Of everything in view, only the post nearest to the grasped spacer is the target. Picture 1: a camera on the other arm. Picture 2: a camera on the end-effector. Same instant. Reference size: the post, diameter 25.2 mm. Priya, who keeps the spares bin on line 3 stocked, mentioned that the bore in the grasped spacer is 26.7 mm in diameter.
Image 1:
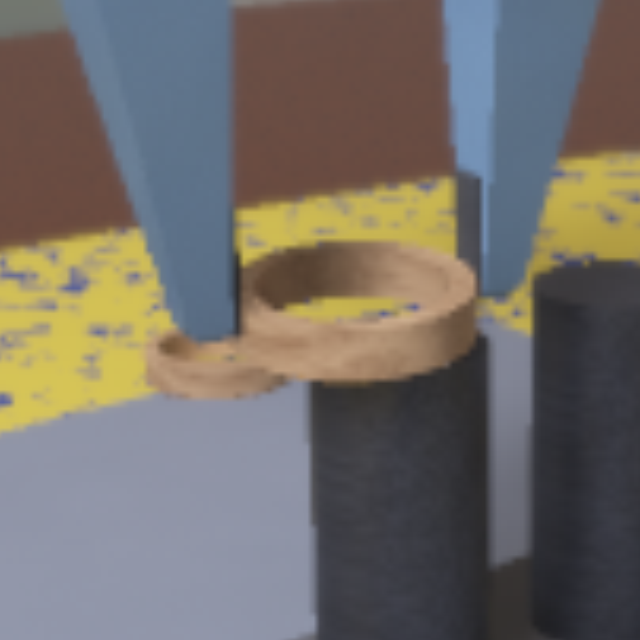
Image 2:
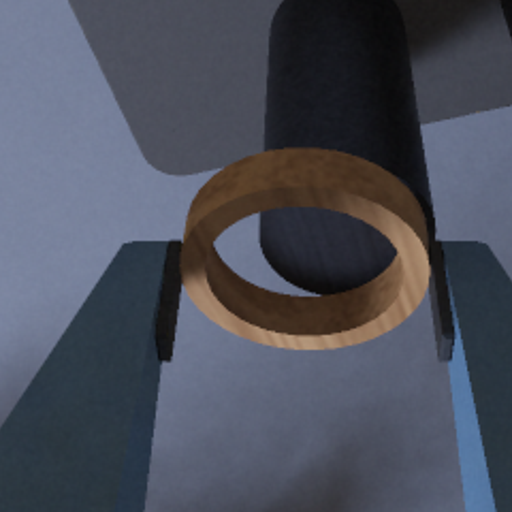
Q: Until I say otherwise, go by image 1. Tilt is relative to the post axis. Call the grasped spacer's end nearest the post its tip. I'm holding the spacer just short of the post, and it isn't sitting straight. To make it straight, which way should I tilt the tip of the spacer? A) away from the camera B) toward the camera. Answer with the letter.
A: B
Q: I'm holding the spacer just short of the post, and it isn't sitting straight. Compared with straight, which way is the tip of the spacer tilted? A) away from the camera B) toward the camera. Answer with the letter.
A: A
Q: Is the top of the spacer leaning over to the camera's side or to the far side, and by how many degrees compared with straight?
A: To the camera's side, 5 degrees.
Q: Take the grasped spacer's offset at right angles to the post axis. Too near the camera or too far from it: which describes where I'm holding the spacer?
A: Too near the camera.
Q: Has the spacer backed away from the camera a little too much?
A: No
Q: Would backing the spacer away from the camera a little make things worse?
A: No
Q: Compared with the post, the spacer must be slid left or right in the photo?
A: Right
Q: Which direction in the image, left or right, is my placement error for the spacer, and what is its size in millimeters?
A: Left, 6 mm
